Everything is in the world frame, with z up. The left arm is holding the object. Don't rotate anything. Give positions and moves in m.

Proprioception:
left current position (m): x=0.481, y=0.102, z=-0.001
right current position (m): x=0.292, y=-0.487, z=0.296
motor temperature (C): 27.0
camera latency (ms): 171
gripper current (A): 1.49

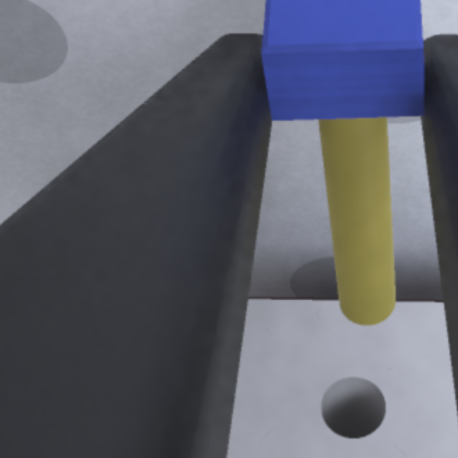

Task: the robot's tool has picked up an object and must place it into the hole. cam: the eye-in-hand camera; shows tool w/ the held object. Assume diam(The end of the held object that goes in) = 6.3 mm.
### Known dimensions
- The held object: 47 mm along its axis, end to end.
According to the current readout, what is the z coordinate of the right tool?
0.296 m
